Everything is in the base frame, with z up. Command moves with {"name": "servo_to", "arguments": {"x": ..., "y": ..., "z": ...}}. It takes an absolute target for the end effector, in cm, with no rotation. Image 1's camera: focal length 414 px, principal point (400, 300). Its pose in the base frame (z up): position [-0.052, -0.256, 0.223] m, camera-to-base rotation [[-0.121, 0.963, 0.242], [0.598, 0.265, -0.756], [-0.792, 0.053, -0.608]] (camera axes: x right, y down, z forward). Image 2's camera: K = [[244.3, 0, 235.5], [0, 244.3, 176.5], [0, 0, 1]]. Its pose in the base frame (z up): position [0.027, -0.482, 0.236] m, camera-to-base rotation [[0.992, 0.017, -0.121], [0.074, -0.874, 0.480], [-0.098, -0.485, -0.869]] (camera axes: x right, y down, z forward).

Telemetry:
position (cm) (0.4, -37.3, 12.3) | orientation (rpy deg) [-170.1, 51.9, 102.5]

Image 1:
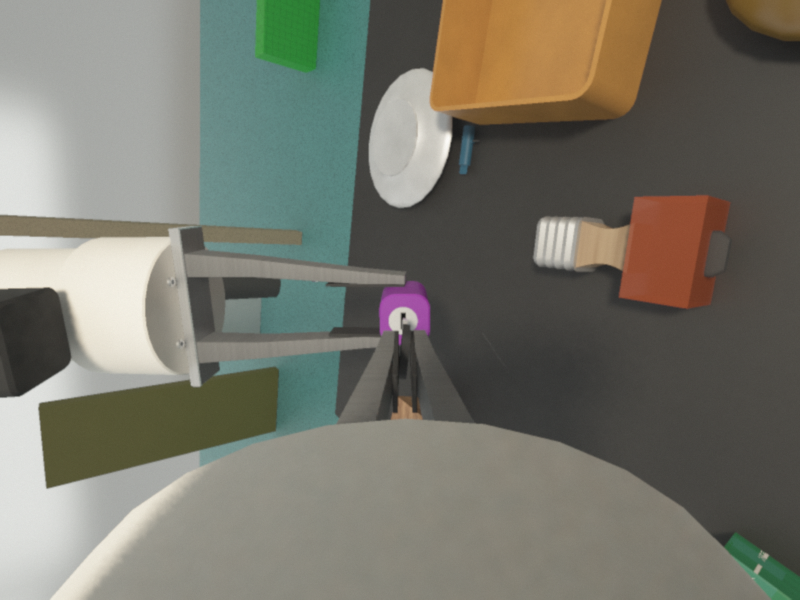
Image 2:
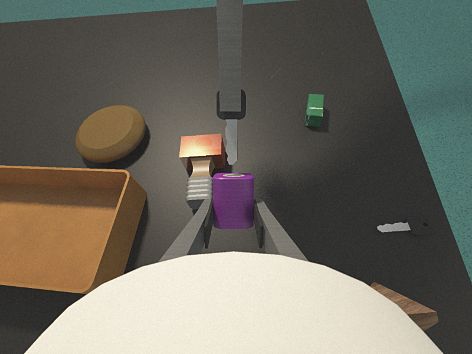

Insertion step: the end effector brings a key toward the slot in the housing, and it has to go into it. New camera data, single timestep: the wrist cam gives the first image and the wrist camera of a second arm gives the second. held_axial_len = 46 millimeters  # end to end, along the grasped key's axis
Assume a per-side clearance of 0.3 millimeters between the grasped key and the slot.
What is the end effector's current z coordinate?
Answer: 12.3

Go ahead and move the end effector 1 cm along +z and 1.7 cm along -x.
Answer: {"name": "servo_to", "arguments": {"x": -1.3, "y": -37.3, "z": 13.3}}
